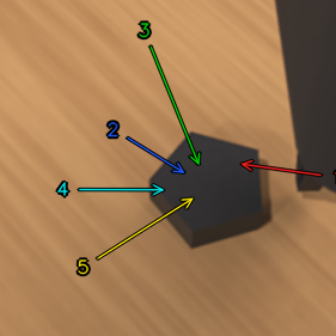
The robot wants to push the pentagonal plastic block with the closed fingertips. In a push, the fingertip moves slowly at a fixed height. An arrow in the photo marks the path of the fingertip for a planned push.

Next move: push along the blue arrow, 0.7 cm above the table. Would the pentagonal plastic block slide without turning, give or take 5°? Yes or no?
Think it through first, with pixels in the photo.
The push goes from [127, 137] to [183, 172].
In the photo, it goes mostly right.
The center of mass is at [209, 189].
The push's line passes through the center of mass.
Pushing right, through the center of mass, slides it with almost no turn.
Answer: Yes
